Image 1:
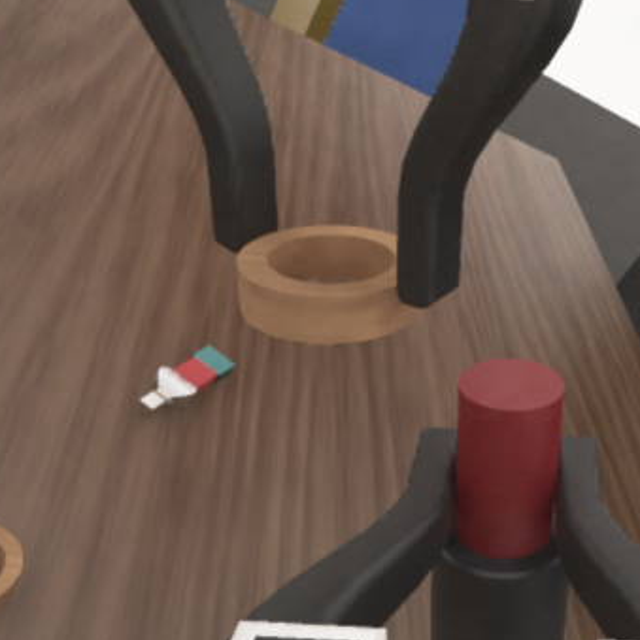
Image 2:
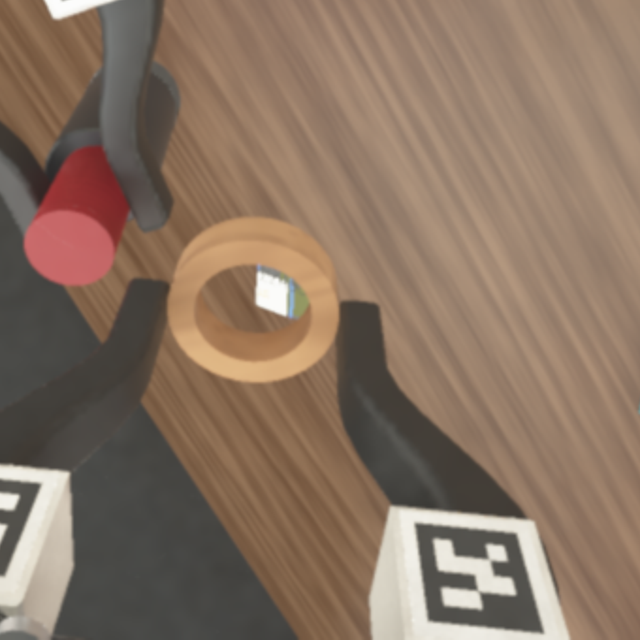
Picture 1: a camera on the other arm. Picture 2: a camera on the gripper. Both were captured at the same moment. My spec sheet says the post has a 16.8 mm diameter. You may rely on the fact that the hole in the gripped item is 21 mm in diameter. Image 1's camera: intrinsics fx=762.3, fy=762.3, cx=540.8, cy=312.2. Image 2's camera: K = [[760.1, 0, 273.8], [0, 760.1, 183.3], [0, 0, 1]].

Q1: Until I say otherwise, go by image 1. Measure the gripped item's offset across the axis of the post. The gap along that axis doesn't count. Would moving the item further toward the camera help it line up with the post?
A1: Yes
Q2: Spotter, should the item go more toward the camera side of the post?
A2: Yes
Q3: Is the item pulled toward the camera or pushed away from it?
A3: pushed
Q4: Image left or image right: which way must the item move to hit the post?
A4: Image right
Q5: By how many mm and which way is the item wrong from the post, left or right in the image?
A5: 29.0 mm left
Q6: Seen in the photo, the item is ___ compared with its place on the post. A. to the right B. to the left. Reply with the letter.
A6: B
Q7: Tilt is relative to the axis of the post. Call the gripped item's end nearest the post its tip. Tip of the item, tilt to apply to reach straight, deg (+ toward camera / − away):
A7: 3°
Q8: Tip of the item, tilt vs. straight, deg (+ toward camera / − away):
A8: -3°
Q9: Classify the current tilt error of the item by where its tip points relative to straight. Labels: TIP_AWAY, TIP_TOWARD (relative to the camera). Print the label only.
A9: TIP_AWAY
